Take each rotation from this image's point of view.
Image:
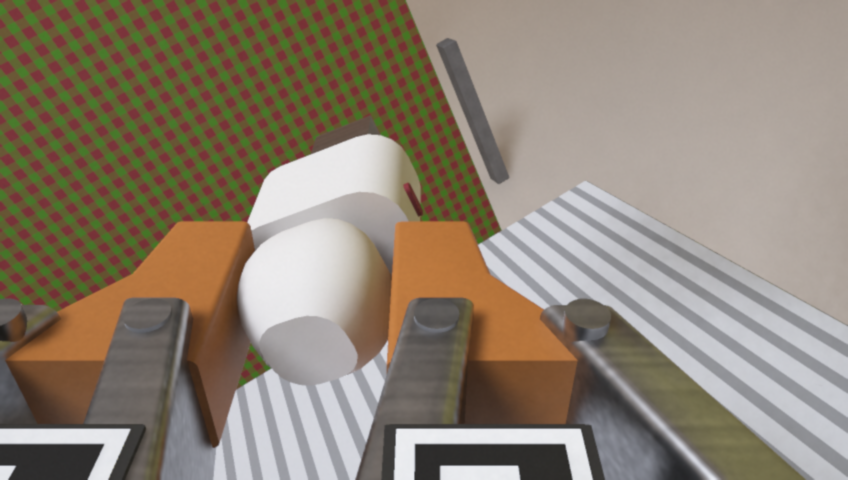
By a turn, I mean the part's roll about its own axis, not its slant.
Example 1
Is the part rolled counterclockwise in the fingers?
yes
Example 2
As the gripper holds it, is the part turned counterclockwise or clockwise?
counterclockwise
